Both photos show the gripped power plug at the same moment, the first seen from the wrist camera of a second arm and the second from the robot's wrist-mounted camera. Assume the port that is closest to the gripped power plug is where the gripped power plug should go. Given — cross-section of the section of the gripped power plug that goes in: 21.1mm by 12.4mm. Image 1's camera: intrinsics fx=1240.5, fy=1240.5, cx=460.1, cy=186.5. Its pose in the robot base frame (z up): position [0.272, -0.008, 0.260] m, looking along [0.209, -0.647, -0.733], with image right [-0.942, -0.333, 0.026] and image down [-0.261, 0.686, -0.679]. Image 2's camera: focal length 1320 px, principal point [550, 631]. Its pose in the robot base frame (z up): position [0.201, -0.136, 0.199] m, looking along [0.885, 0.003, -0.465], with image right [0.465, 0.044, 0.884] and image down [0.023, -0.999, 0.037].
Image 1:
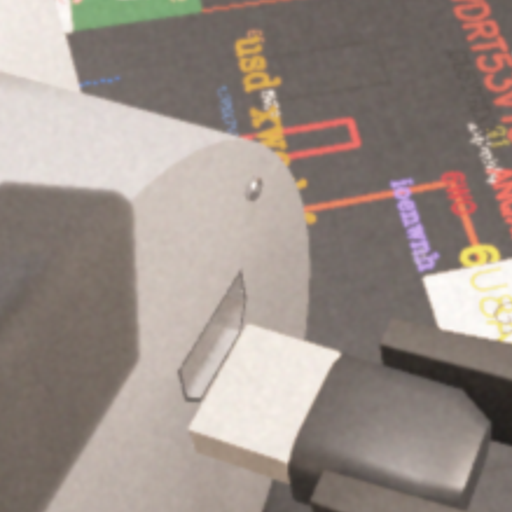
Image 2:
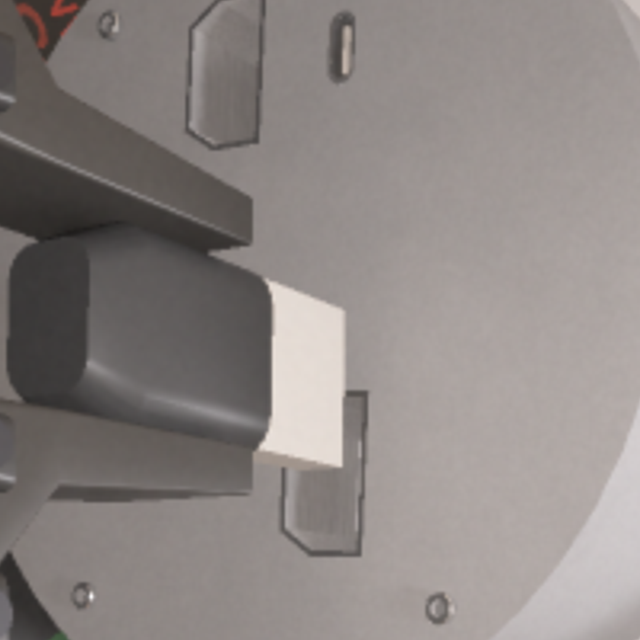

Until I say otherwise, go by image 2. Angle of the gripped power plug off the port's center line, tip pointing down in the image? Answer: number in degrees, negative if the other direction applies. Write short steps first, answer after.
Tip at [307, 392]
30 mm back along its center line: [144, 345]
If it were straight, that would be at [144, 345]
The difference has a component of 0.0 px up in the image
At about 8.71 px/mm, that's 0.0 / 8.71 = 0.0 mm
Its tail end leans asin(0.0 / 30) = 0° that way
So: 0
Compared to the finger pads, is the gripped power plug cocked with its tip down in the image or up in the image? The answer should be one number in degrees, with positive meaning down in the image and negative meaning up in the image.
+1
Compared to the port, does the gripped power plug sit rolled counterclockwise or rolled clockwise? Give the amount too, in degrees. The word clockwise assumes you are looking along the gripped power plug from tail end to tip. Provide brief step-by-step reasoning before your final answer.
Across its tip, its midline runs from [306, 470] to [308, 315]
Matched to the port, that would run from [303, 470] to [310, 315]
So it's rolled about 2° counterclockwise
So: 2° counterclockwise
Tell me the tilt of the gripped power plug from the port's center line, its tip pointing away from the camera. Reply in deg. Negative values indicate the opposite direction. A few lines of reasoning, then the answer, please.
Tip at [307, 392]
30 mm back along its center line: [144, 345]
If it were straight, that would be at [144, 345]
The difference has a component of 0.0 px closer to the camera
At about 6.3 px/mm, that's 0.0 / 6.3 = 0.0 mm
Its tail end leans asin(0.0 / 30) = 0° that way
So: 0
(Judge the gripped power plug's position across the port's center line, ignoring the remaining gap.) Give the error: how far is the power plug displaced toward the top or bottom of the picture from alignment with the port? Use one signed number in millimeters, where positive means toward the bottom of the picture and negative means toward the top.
-10.4 mm
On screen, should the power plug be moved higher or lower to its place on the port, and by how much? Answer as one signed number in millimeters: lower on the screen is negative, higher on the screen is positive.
-10.4 mm
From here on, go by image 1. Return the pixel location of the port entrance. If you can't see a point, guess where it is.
[215, 342]
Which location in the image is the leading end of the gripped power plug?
[222, 394]
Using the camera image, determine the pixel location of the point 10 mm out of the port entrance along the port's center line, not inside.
[268, 359]
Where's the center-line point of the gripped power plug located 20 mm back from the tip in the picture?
[333, 430]
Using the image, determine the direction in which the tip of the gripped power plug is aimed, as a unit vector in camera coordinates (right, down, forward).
[-0.94, -0.26, 0.21]
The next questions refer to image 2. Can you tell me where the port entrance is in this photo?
[322, 474]
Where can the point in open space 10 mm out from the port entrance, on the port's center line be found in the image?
[276, 465]
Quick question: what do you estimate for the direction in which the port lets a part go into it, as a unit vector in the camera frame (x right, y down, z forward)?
[0.46, 0.02, 0.89]
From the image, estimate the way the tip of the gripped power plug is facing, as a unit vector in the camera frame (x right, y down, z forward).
[0.46, 0.02, 0.89]
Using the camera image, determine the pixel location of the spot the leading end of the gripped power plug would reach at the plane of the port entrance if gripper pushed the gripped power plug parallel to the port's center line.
[337, 401]
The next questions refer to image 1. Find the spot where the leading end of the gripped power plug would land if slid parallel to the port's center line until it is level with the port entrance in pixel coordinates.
[186, 382]
